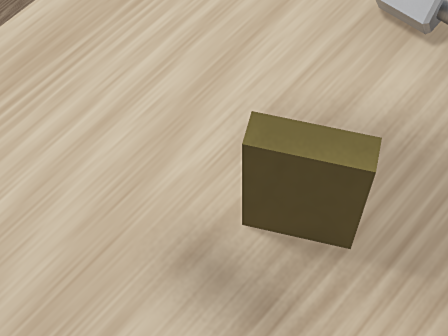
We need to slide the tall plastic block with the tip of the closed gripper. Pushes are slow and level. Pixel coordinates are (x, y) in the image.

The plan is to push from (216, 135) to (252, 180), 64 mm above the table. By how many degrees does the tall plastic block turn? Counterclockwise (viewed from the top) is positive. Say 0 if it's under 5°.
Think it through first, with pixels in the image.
In the image, it goes mostly down.
The center of mass is at (305, 185). Projected to the push's height, it's at (307, 170).
The push's line passes left of the center of mass.
Pushing down, left of the center of mass, turns it counterclockwise.
Answer: 20
